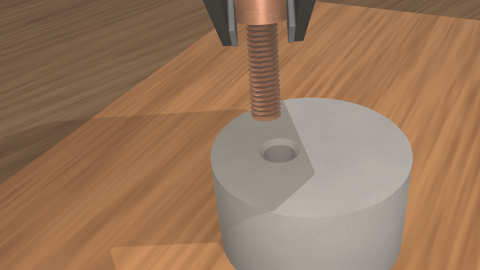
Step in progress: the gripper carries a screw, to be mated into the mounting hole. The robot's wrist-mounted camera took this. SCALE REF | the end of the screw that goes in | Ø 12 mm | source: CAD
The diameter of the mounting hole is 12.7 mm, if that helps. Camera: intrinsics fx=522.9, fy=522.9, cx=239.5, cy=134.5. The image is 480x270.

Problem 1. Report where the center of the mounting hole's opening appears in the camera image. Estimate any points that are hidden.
(279, 150)
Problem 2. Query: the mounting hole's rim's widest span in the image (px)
32 px
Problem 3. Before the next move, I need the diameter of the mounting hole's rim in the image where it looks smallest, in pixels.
19 px
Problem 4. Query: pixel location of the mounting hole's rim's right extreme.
(295, 149)
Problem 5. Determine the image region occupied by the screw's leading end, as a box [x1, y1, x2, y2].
[251, 110, 280, 121]
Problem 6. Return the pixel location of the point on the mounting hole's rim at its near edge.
(279, 159)
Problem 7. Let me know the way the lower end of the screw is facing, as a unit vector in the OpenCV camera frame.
[0.07, 0.92, 0.39]
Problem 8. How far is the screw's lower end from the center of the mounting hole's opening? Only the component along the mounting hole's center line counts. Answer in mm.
14.6 mm
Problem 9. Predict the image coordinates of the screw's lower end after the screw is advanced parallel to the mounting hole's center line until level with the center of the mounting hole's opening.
(267, 146)
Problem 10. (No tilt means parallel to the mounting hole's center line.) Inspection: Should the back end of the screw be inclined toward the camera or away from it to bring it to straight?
The back end should be inclined 11° toward the camera.
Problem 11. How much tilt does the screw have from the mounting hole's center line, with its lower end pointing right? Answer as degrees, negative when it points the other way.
0
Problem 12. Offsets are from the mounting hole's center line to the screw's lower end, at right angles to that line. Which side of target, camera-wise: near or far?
Far.
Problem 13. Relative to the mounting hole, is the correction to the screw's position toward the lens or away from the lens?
Toward the lens
